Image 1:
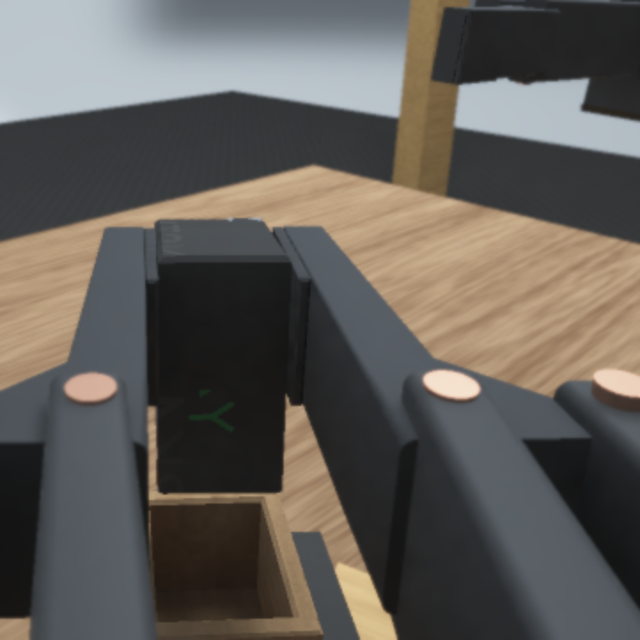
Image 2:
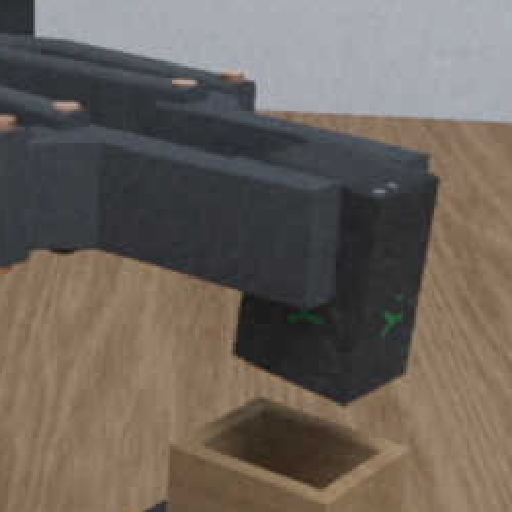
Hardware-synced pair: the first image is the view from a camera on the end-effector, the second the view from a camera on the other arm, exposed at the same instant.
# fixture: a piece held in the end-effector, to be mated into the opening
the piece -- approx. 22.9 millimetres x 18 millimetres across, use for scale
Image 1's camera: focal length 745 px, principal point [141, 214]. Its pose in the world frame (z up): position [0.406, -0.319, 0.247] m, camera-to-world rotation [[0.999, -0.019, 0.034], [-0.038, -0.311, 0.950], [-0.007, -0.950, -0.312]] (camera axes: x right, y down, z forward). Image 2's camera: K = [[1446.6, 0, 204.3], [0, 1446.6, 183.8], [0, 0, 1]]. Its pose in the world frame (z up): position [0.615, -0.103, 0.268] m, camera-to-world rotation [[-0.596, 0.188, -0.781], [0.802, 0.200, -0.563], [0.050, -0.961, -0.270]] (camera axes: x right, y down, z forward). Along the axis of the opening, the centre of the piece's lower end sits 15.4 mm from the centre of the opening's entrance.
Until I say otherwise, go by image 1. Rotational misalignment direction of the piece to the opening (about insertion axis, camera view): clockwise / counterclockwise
clockwise
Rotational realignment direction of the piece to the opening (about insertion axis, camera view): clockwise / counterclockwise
counterclockwise
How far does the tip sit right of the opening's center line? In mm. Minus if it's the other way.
-0.7
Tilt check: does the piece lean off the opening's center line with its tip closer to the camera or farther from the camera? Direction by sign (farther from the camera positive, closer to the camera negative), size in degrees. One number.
-5
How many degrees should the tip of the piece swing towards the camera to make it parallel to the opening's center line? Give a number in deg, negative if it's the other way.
-5
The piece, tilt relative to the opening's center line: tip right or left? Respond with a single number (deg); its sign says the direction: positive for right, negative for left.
1
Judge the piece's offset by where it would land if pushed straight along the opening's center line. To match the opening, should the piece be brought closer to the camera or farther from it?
Closer
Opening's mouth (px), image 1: [214, 552]
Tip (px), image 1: [212, 454]
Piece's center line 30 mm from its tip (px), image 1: [215, 275]
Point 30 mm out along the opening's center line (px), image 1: [219, 389]
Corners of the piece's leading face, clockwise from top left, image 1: [159, 421], [254, 420], [276, 493], [163, 494]
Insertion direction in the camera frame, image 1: [0.01, 0.95, 0.31]
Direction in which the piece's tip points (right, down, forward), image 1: [0.01, 0.97, 0.23]
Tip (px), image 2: [318, 368]
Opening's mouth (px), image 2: [289, 444]
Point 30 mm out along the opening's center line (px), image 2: [301, 280]
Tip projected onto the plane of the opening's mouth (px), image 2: [311, 452]
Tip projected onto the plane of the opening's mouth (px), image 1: [210, 532]
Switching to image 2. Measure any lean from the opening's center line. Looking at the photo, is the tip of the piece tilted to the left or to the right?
To the left.
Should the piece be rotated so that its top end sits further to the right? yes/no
no
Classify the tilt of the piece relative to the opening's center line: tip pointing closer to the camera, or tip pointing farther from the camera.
Farther
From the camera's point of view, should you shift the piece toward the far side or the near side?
The far side
